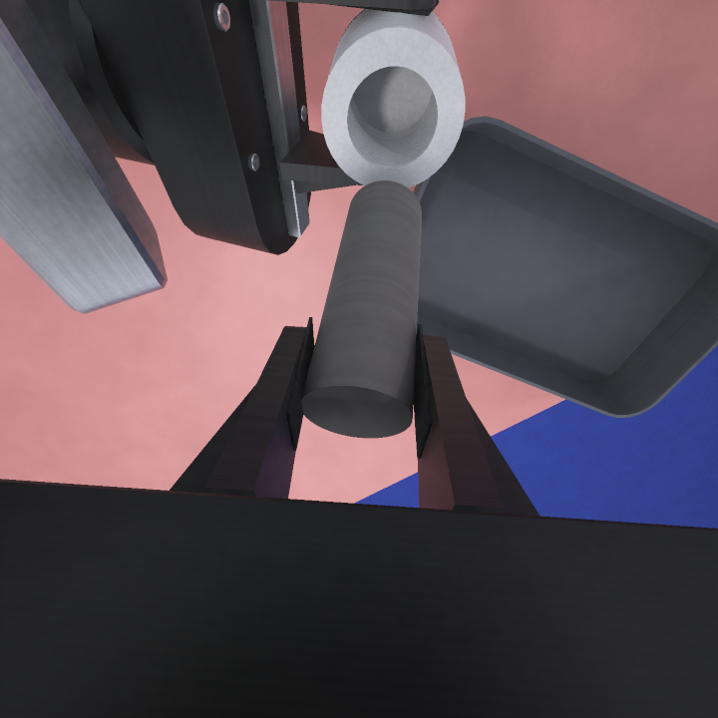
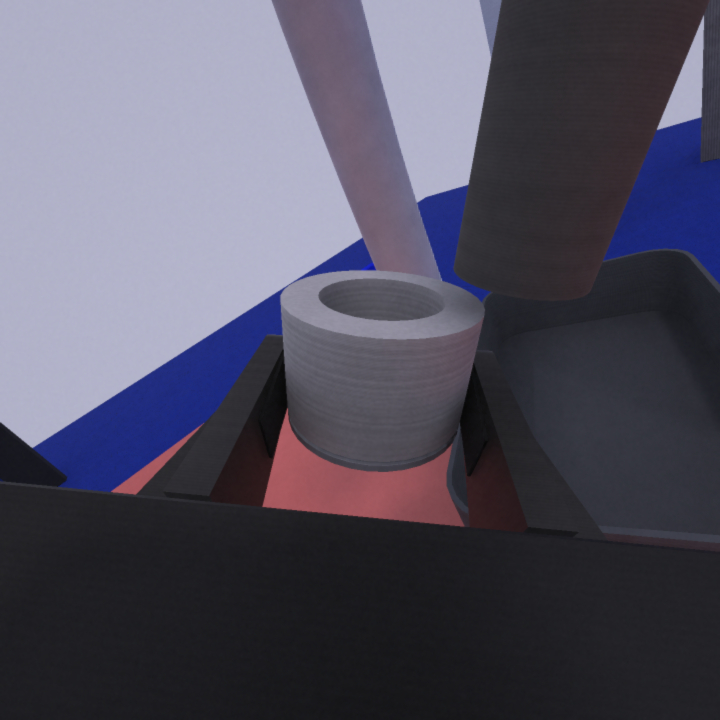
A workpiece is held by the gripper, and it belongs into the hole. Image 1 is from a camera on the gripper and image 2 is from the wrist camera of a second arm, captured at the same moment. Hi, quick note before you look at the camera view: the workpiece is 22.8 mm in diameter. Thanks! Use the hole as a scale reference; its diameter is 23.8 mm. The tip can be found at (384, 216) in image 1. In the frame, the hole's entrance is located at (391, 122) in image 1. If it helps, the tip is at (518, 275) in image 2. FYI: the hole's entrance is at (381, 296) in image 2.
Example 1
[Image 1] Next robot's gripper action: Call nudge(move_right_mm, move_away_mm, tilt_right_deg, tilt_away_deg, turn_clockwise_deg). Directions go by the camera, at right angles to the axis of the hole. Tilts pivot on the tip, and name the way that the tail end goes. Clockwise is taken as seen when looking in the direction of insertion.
nudge(1.3, -23.9, 4, 1, 0)
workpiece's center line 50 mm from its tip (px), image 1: (366, 342)
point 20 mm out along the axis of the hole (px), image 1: (391, 160)
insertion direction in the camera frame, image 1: [0.06, -0.83, 0.56]
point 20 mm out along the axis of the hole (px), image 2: (391, 176)
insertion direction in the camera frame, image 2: [-0.04, 0.87, 0.49]
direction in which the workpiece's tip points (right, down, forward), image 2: [-0.03, 0.84, 0.55]
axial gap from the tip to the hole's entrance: 5.6 mm
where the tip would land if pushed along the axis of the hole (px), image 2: (510, 305)
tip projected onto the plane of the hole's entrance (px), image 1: (385, 206)
